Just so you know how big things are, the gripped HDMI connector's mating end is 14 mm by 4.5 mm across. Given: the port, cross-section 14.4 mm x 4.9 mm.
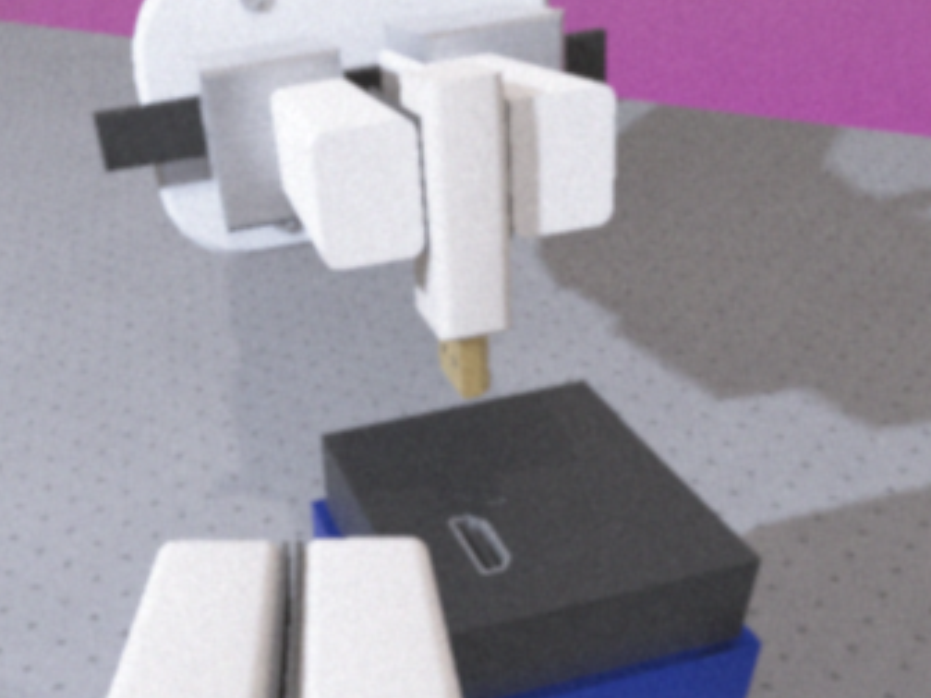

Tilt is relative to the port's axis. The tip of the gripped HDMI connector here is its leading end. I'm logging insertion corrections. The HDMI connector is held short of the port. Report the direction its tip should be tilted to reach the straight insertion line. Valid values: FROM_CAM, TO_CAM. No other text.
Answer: FROM_CAM
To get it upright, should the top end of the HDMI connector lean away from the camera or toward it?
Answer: toward
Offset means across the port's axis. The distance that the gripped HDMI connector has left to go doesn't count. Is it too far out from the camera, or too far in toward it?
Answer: Too far in toward the camera, 1.3 mm.
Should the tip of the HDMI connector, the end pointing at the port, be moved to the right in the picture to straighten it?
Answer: No
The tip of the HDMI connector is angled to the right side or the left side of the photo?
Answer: It is angled to the right side.
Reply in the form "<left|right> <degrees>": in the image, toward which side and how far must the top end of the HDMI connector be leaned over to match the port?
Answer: right 5
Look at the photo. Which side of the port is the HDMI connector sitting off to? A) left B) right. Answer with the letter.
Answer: A
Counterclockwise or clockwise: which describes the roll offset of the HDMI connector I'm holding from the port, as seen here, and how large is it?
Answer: Clockwise, 8°.
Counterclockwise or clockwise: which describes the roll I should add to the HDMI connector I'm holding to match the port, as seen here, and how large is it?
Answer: Counterclockwise, 8°.
